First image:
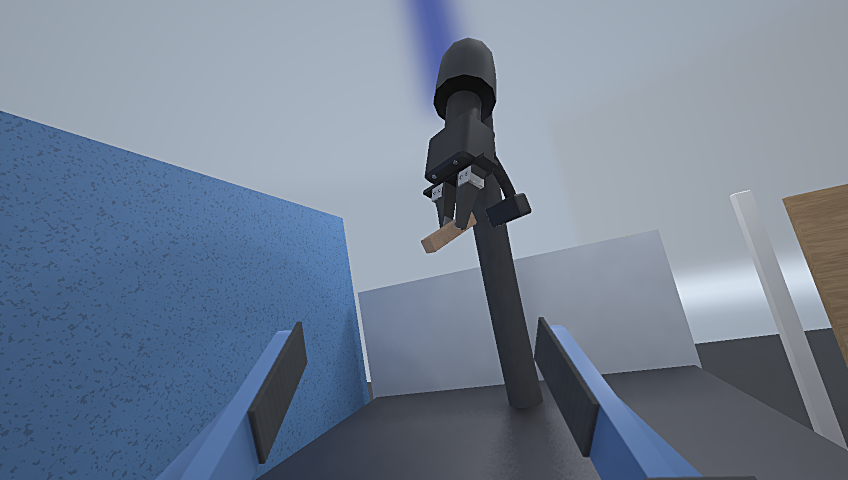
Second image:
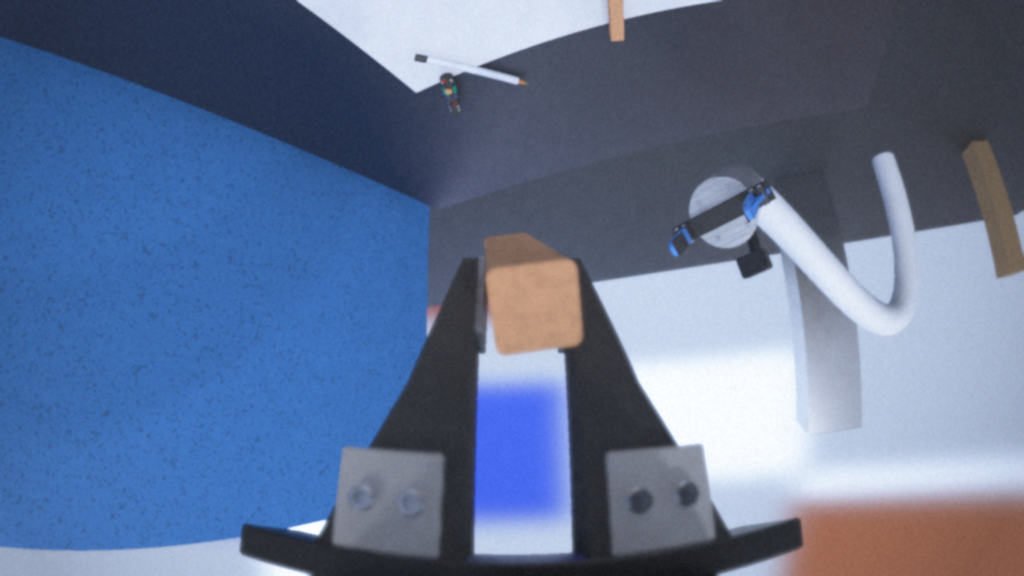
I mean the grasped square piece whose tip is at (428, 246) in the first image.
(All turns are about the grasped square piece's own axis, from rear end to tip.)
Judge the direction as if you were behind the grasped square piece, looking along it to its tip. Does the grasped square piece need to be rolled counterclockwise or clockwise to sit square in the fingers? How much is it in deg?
clockwise, 7°
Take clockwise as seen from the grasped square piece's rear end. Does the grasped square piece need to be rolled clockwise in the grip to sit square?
yes
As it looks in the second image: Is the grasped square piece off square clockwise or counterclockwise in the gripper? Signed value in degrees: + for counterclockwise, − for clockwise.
7
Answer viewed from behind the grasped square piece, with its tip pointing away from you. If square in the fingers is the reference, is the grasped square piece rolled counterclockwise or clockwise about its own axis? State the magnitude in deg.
counterclockwise, 7°
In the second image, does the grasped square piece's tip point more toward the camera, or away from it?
away
